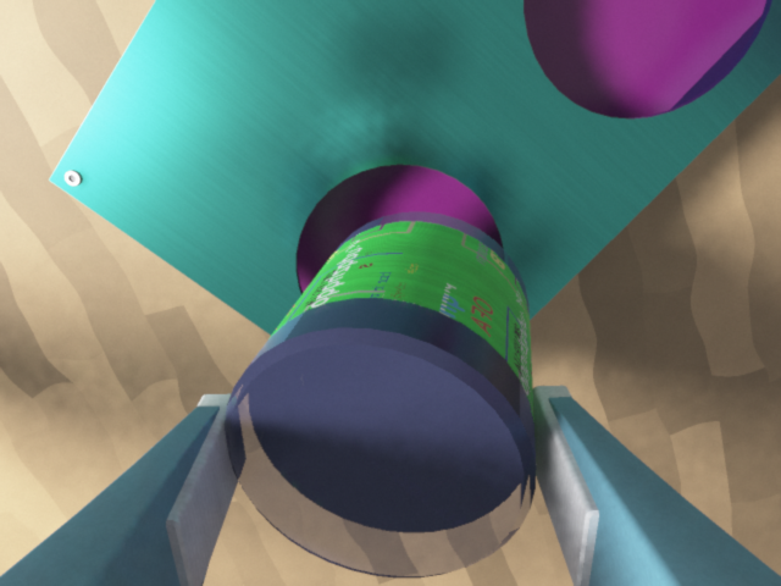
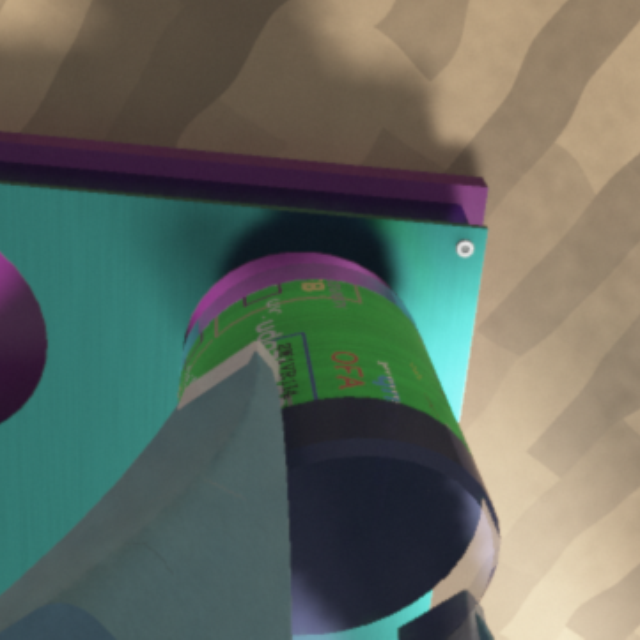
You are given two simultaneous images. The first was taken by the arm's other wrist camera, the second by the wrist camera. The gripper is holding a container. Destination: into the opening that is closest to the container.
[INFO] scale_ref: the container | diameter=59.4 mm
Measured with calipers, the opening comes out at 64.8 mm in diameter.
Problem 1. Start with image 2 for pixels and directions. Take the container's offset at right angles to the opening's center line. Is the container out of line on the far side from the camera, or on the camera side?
On the camera side, 8.7 mm.
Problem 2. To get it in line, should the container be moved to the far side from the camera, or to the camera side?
To the far side from the camera, 8.7 mm.
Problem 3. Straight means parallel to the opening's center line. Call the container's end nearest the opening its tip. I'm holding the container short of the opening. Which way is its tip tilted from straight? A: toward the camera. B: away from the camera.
A
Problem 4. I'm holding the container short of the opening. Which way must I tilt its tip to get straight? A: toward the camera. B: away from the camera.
B
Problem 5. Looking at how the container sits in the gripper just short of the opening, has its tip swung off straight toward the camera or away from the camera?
Its tip has swung 5° toward the camera.
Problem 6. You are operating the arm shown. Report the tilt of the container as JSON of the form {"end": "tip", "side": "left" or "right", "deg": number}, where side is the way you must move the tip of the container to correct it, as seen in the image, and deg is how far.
{"end": "tip", "side": "right", "deg": 10}
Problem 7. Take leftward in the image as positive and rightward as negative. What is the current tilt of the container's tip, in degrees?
10°
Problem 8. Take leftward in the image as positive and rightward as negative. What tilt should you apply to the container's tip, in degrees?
-10°
